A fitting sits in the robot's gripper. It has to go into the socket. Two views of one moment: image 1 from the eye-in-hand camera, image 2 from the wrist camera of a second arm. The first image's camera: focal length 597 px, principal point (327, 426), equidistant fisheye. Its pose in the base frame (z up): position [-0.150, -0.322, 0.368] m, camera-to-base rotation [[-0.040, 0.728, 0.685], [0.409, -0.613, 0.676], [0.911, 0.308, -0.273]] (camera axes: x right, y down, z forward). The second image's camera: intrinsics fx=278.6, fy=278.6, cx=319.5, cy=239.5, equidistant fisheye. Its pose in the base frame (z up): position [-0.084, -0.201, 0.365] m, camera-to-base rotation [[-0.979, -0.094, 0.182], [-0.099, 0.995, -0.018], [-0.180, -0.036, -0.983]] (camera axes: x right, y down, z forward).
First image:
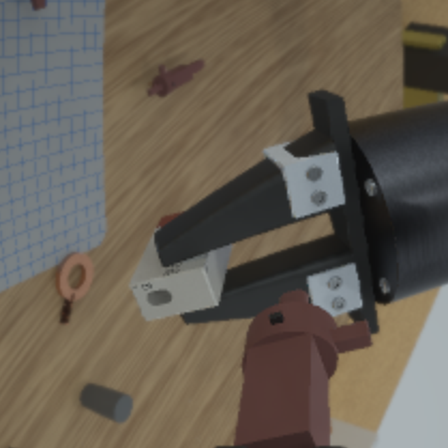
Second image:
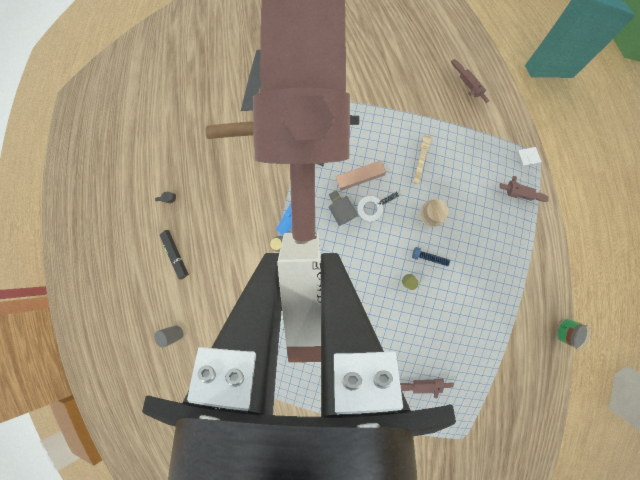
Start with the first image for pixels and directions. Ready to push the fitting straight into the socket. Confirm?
Not yet. Turn the fitting 5° clockwise, as seen from its back end. Move the fitting 36.8 mm to the left and 22.6 mm away from the viewer. Then push it straight in.

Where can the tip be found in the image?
(294, 298)

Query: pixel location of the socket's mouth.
(159, 297)

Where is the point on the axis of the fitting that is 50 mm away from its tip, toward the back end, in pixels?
(284, 437)

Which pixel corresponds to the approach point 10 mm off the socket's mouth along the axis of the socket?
(152, 316)

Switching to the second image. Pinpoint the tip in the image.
(303, 234)

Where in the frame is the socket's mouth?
(301, 239)

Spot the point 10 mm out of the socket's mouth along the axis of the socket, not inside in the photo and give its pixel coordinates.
(300, 214)

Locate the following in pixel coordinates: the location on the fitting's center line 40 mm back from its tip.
(301, 34)

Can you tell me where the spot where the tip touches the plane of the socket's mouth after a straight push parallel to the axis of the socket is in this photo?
(306, 310)

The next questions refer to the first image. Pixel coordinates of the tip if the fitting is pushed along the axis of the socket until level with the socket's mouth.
(296, 261)
